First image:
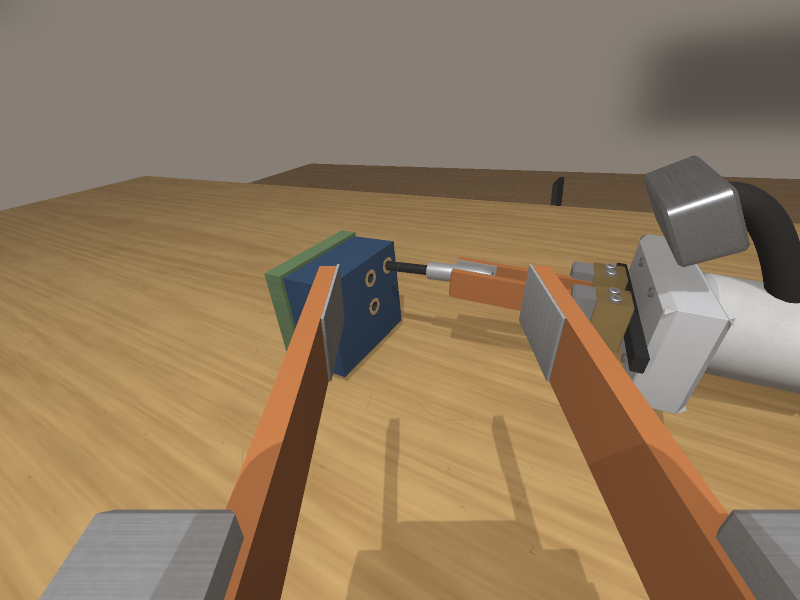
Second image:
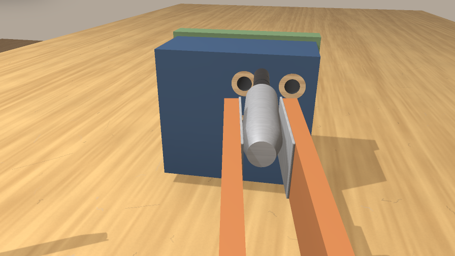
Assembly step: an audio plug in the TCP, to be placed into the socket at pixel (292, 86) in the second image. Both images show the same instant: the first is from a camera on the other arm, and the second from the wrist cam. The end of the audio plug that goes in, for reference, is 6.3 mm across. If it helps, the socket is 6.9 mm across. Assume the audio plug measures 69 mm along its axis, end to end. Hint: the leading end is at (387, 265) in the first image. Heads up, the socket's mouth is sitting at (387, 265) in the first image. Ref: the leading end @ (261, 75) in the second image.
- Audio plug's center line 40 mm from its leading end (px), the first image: (444, 272)
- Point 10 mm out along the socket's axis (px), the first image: (399, 267)
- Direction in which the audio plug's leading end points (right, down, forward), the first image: [-0.90, -0.14, 0.41]
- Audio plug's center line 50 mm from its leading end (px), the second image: (261, 122)
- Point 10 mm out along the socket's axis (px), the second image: (292, 93)
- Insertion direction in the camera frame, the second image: [0.17, -0.41, 0.90]
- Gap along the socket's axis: 8.5 mm
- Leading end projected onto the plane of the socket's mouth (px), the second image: (263, 69)
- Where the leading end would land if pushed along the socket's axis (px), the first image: (376, 263)
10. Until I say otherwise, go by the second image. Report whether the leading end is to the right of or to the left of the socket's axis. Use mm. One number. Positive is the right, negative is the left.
-13.8
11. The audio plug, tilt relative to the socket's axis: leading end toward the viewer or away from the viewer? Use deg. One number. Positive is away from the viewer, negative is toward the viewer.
1
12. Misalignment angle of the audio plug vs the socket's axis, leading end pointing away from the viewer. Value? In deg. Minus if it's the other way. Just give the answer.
1
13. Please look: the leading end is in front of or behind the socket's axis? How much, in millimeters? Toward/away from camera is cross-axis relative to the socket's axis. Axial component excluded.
In front, 5.8 mm
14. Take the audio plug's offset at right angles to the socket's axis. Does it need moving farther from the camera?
Yes.
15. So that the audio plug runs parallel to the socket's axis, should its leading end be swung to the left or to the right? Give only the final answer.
Right
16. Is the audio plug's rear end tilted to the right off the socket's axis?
Yes
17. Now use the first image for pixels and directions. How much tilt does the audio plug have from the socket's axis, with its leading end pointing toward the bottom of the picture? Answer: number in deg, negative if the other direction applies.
3
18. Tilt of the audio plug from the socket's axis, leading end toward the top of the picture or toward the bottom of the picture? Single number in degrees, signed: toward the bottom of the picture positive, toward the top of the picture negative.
3
